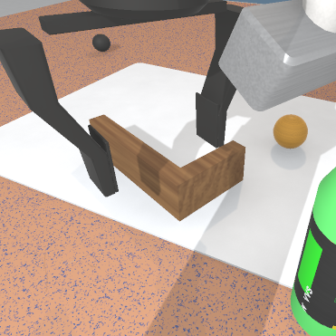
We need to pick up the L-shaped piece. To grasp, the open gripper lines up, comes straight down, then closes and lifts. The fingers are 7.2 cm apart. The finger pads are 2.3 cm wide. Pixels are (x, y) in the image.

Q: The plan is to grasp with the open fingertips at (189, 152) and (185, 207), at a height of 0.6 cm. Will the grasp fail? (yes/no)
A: yes
